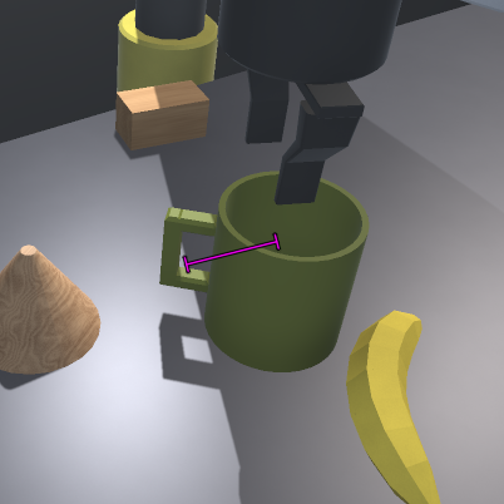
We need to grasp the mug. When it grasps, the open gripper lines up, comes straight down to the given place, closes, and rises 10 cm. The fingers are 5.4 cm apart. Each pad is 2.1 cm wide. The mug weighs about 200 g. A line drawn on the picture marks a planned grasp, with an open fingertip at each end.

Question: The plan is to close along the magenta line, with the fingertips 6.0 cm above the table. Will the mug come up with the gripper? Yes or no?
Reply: Yes
